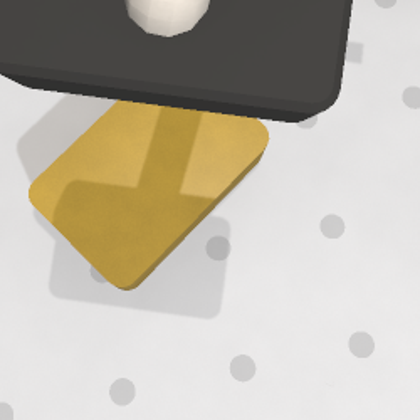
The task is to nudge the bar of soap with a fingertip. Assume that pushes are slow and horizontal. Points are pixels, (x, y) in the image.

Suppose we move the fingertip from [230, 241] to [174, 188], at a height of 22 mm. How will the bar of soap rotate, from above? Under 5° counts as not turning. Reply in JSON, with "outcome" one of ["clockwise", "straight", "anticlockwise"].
{"outcome": "straight"}
